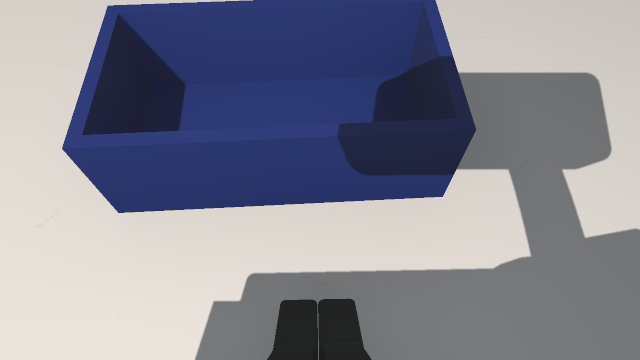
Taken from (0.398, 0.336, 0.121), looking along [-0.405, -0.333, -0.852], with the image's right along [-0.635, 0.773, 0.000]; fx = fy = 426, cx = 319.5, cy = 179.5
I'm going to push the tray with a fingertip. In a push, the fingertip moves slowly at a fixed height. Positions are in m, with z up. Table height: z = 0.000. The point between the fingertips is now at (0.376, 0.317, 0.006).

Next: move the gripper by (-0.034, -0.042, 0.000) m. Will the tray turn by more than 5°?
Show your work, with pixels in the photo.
The push goes from (317, 316) to (283, 153).
In the photo, it goes mostly up.
The center of mass is at (278, 110). Projected to the push's height, it's at (280, 125).
The push's line passes through the center of mass.
Pushing up, through the center of mass, slides it with almost no turn.
Answer: No.

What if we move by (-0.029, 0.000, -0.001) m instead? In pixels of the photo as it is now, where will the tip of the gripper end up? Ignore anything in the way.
(380, 240)

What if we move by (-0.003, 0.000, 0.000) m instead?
(325, 307)

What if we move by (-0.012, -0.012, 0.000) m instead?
(314, 255)
